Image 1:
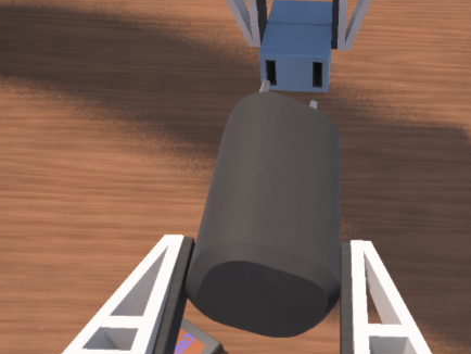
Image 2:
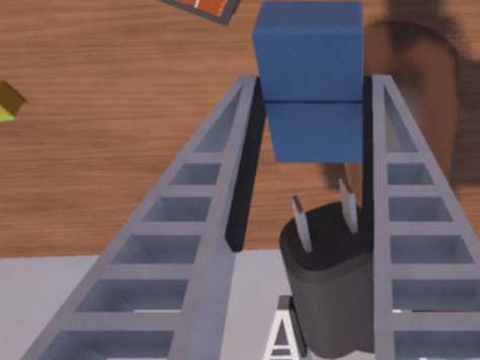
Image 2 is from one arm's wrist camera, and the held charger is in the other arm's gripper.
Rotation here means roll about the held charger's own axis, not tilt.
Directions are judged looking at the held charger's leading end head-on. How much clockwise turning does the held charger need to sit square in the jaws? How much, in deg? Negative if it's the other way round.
24
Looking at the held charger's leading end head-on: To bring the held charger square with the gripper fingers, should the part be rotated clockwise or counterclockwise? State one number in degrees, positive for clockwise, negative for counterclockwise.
24
